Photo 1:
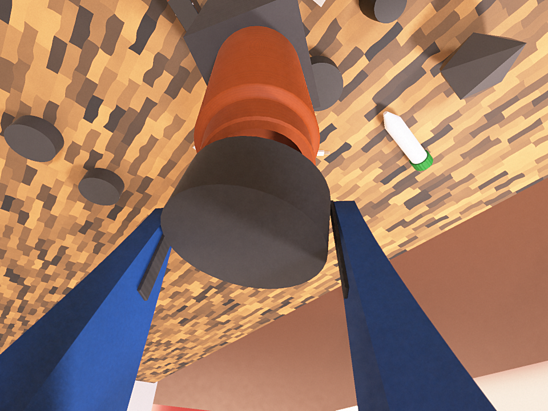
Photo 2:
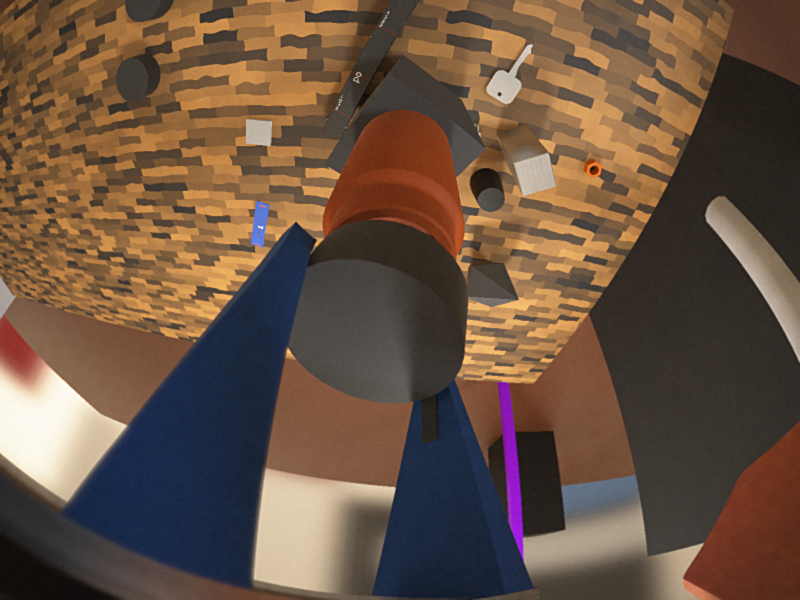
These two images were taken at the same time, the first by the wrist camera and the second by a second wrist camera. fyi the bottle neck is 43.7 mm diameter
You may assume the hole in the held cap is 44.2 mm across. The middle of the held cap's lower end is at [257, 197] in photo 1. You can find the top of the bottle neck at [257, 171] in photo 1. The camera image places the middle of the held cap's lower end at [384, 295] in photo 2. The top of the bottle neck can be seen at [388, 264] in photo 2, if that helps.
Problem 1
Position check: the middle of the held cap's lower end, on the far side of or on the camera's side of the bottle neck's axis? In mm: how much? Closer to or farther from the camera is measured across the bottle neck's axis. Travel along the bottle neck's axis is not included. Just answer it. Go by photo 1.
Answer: Far side, 0.1 mm
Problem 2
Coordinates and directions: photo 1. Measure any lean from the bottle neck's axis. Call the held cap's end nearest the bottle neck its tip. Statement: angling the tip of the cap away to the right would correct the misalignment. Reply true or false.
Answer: false
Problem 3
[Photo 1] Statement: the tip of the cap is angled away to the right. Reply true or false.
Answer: true
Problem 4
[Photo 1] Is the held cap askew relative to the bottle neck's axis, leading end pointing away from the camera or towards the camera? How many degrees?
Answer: Towards, 2 deg
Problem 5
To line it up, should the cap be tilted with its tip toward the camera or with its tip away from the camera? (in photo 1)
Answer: Tilt it 2° with its tip away from the camera.
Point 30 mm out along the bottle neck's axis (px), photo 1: [257, 233]
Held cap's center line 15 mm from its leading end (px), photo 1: [247, 232]
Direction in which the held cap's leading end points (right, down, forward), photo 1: [0.17, -0.72, 0.68]
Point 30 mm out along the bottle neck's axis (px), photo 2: [379, 339]
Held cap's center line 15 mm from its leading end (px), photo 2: [371, 330]
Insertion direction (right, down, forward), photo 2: [0.06, -0.73, 0.69]
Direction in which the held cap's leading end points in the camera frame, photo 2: [0.20, -0.60, 0.78]
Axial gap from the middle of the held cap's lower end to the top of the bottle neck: 14.0 mm
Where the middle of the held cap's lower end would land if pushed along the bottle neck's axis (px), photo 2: [388, 264]
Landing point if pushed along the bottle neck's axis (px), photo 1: [257, 171]
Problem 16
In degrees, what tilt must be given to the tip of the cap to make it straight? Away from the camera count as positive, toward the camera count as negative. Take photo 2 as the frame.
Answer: -8°
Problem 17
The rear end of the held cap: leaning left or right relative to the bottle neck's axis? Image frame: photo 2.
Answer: Left
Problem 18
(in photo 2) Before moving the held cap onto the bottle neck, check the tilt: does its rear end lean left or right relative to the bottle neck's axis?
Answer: Left
